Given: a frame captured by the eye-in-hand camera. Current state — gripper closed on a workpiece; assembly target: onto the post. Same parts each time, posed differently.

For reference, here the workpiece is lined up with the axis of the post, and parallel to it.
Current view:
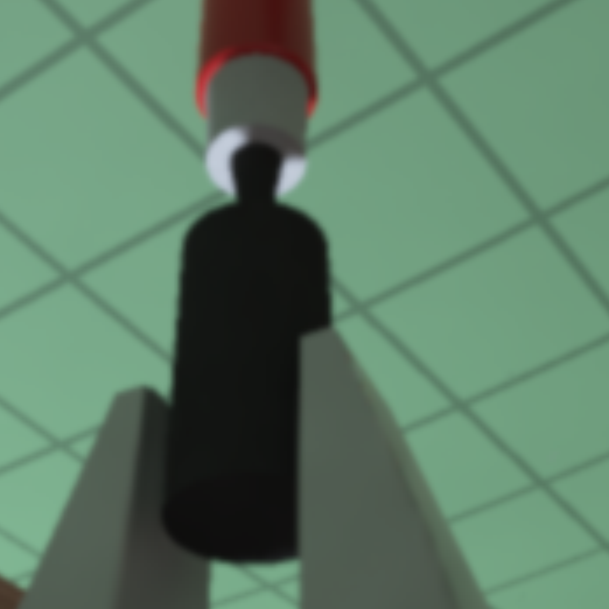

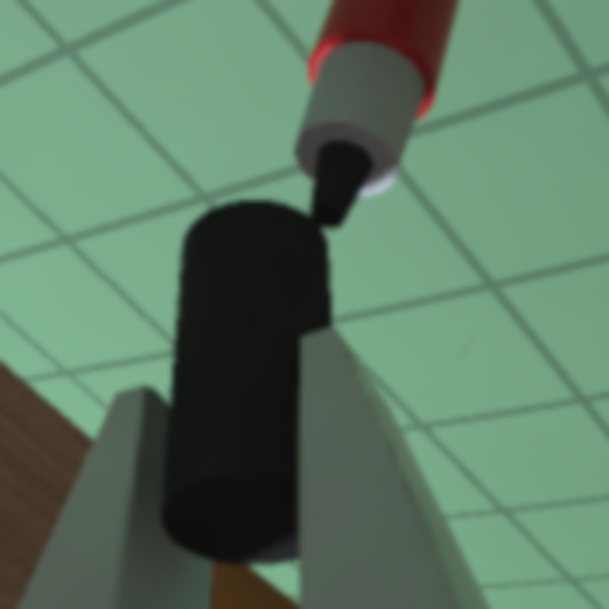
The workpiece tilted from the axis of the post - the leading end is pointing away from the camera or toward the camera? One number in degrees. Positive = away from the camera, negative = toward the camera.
10
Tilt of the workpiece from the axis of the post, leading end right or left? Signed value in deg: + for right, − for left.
-14
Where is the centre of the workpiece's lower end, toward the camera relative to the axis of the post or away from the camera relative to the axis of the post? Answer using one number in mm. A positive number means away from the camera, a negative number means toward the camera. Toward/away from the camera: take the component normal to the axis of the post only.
6.4

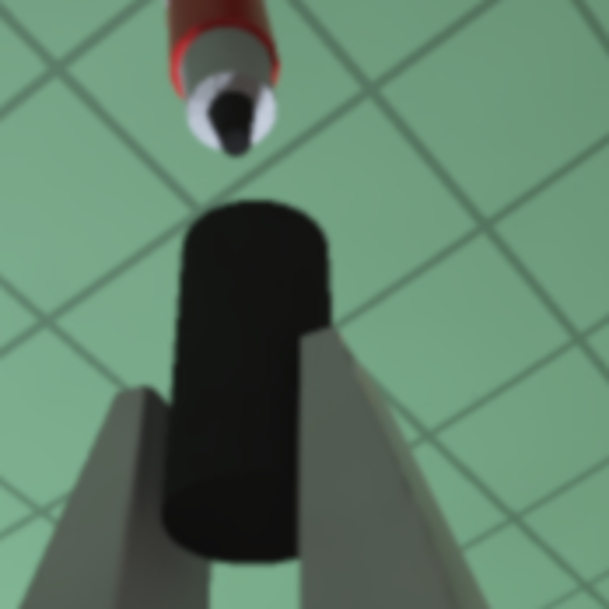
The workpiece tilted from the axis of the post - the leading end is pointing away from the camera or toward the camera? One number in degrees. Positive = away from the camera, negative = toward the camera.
-10
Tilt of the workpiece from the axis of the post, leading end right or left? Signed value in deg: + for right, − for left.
7
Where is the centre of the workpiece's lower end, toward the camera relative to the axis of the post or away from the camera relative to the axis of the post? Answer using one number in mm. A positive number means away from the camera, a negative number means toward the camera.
-0.1

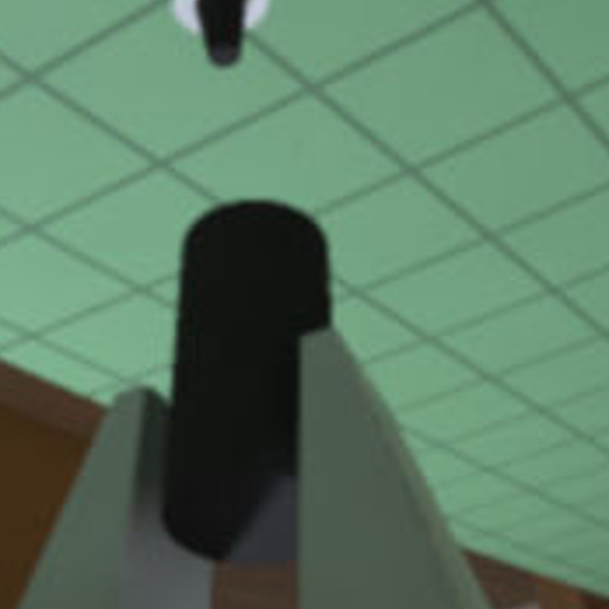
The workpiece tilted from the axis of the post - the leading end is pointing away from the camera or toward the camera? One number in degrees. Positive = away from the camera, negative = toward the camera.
14
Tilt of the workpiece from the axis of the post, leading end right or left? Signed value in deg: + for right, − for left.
4
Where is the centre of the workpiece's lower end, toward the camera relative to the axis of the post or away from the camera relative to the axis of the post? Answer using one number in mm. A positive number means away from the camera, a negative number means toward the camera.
4.3

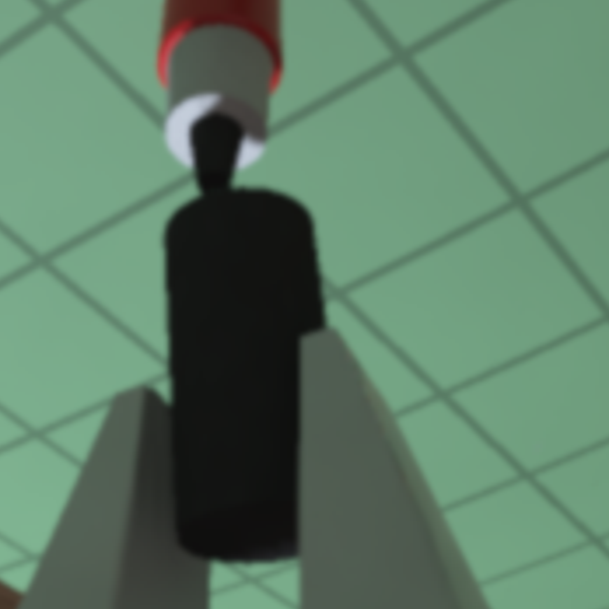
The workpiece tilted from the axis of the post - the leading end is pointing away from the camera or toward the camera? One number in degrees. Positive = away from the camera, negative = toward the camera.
-10
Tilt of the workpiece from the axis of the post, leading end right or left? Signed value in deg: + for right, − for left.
-5
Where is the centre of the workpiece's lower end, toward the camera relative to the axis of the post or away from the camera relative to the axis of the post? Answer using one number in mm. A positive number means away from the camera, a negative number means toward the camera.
1.5

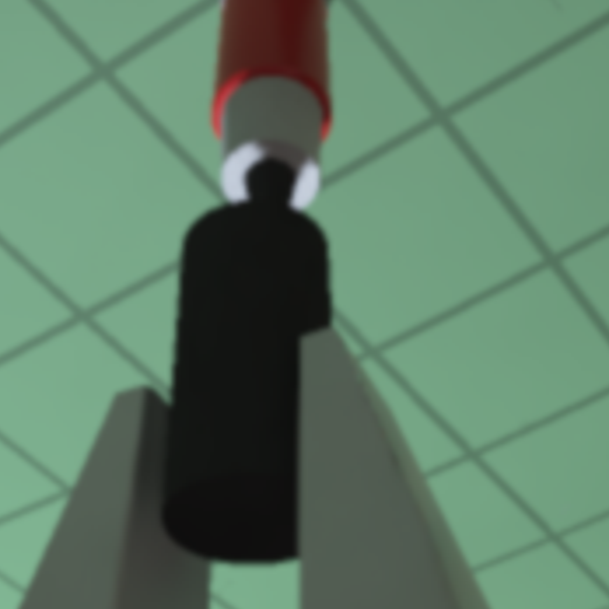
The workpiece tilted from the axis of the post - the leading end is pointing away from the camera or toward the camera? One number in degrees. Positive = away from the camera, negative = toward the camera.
-4
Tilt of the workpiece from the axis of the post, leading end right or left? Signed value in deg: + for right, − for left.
-1
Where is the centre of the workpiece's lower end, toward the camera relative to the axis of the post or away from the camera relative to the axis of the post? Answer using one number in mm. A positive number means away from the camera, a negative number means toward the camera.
-1.9

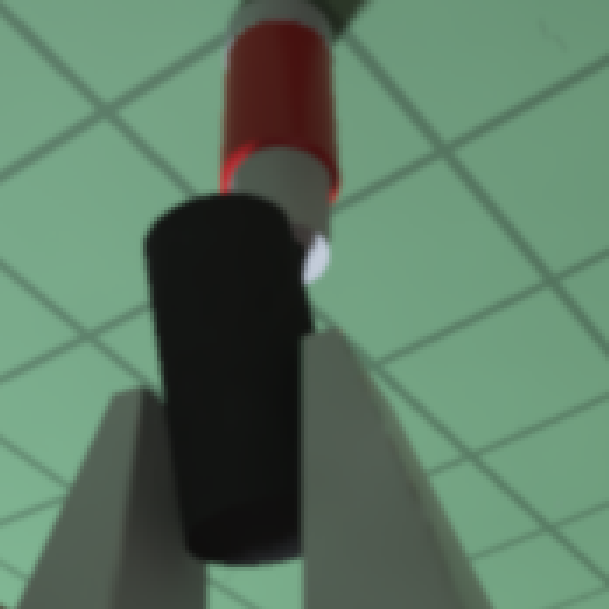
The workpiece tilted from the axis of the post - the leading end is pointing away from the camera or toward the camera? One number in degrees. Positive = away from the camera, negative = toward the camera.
-8
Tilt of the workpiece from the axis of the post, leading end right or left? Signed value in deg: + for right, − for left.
-10
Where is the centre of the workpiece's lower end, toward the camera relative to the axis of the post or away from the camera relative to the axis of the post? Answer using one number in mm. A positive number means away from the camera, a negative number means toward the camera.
-13.6

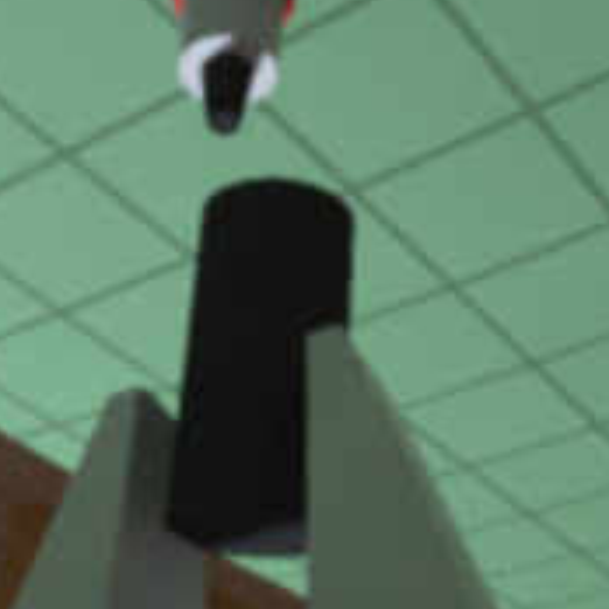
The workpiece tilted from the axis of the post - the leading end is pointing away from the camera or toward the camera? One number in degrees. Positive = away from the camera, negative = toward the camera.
-8
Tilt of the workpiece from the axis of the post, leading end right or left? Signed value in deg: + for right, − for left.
2
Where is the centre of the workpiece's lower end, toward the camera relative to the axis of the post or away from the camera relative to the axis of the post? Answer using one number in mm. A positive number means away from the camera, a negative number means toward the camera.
-1.5
